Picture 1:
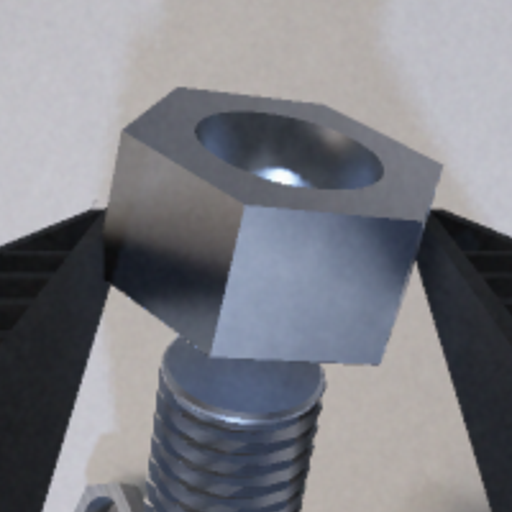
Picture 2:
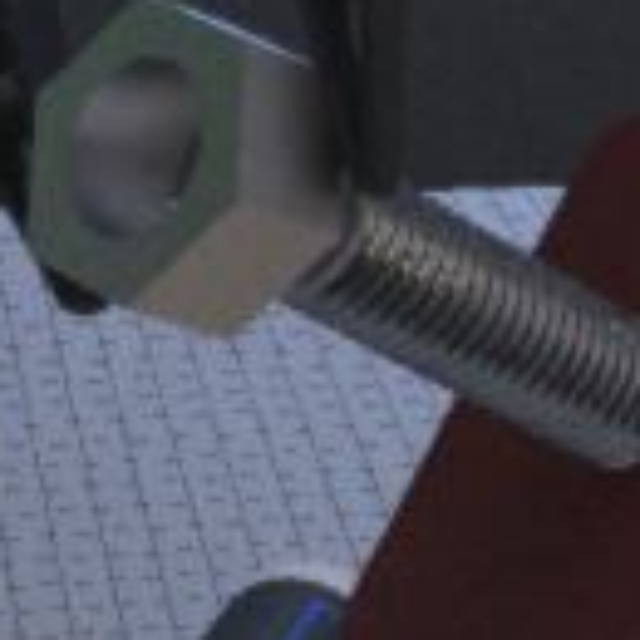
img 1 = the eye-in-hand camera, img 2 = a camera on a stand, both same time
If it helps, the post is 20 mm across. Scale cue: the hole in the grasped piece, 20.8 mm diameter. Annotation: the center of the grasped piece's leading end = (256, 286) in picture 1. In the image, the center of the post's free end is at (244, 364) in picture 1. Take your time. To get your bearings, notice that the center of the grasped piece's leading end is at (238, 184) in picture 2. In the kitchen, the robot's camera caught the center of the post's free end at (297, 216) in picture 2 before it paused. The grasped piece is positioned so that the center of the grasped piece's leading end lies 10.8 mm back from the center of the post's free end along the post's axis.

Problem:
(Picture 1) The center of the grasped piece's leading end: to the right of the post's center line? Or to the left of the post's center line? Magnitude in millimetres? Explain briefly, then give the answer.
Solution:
Leading end at (256, 286), post at (244, 364)
Gap along the axis ≈ 10.8 mm
Pushed straight on, it lands at (244, 364)
Its miss has a component of 0.1 px to the right
Scale that way ≈ 8.55 px/mm
Offset = 0.1 / 8.55 = 0.0 mm
Answer: 0.0 mm
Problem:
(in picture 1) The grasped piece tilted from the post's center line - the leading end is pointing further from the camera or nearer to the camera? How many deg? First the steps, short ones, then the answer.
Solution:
Leading end at (256, 286)
10 mm back along its center line: (275, 206)
If it were straight, that would be at (268, 208)
The difference has a component of 3.6 px further from the camera
At about 4.23 px/mm, that's 3.6 / 4.23 = 0.9 mm
Its rear end leans asin(0.9 / 10) = 5° that way, so its leading end points nearer to the camera
Answer: Nearer, 5°
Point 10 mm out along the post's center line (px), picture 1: (255, 292)
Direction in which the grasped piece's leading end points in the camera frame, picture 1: [-0.21, 0.90, 0.38]
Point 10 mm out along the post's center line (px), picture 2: (243, 186)
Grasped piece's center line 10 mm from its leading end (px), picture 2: (178, 162)
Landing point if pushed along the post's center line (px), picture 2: (297, 217)
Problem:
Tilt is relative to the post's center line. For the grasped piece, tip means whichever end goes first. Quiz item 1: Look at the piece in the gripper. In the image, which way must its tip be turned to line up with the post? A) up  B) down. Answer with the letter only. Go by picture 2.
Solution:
B
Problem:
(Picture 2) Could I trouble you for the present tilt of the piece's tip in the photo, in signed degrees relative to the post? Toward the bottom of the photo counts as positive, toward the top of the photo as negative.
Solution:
-7°
